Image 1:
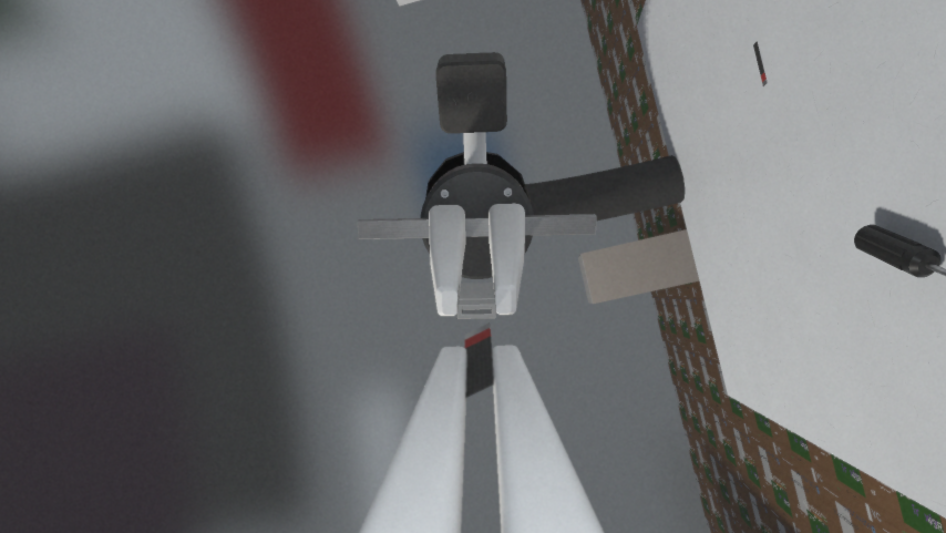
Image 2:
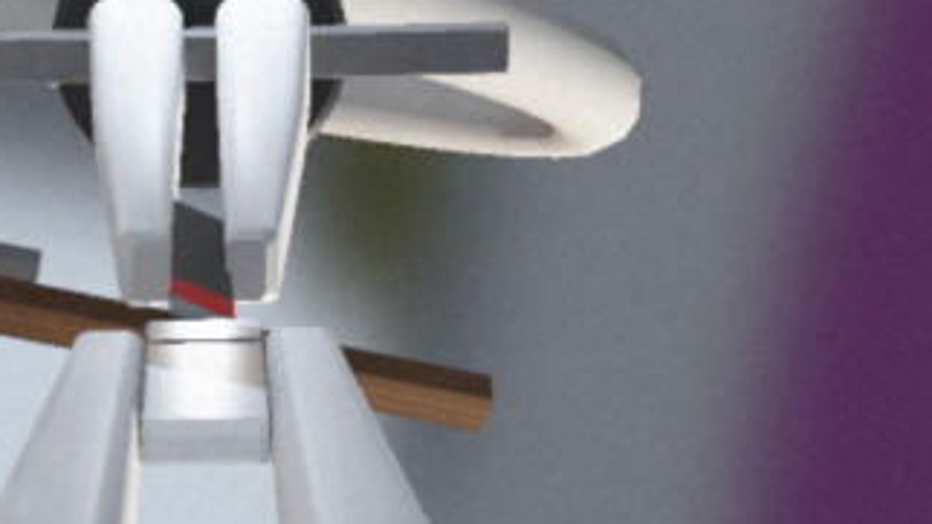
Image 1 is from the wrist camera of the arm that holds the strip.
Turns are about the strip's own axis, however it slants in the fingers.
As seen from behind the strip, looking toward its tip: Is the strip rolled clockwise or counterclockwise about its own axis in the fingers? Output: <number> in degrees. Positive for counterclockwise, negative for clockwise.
26
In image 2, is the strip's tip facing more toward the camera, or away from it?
toward
